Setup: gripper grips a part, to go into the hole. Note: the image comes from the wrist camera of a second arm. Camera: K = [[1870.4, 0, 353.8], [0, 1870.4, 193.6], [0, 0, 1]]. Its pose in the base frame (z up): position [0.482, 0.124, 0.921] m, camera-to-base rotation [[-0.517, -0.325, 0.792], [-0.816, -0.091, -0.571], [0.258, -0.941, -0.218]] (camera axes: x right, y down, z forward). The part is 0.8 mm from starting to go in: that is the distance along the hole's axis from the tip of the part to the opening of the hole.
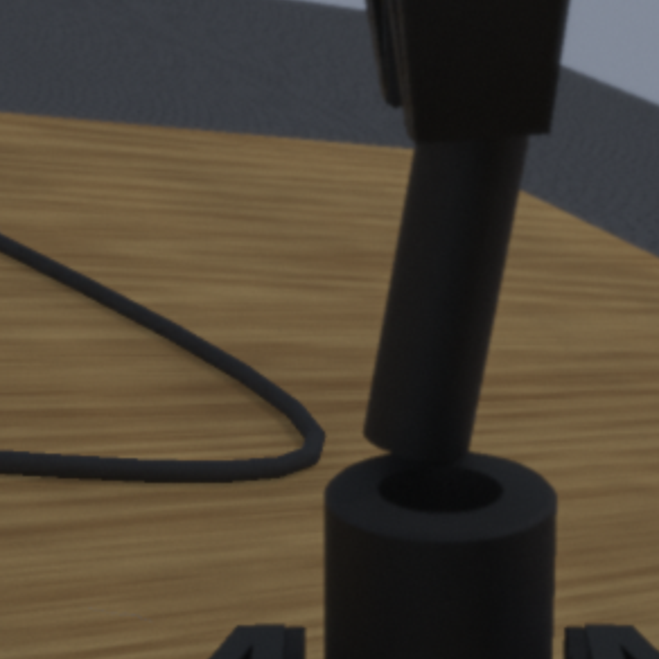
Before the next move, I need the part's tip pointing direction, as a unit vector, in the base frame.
[-0.06, -0.07, -1.00]
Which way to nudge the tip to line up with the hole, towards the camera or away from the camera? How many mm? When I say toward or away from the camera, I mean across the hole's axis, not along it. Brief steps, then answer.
Tip at (415, 441), hole at (440, 489)
Gap along the axis ≈ 0.8 mm
Pushed straight in, it lands at (415, 451)
Its miss has a component of 37.2 px away from the camera
Scale that way ≈ 5.08 px/mm
Offset = 37.2 / 5.08 = 7.3 mm
Final answer: 7.3 mm towards
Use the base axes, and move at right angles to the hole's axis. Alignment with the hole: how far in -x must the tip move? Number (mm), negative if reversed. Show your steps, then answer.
Move right ≈ 1.8 mm, along [-0.55, -0.79, 0.26]
Move away from the camera ≈ -7.3 mm, along [0.82, -0.57, 0.01]
x: 1.8 × -0.55 + -7.3 × 0.82 = -7.0 mm
Final answer: 7.0
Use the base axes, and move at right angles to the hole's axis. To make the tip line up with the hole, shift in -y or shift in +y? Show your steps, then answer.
Move right ≈ 1.8 mm, along [-0.55, -0.79, 0.26]
Move away from the camera ≈ -7.3 mm, along [0.82, -0.57, 0.01]
y: 1.8 × -0.79 + -7.3 × -0.57 = 2.7 mm
Final answer: +y
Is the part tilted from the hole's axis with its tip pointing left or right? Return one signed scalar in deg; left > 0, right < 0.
10
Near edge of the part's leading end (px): (415, 459)
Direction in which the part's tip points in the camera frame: [-0.17, 0.96, 0.21]
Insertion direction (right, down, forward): [0.00, 0.97, 0.23]
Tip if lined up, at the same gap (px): (440, 478)
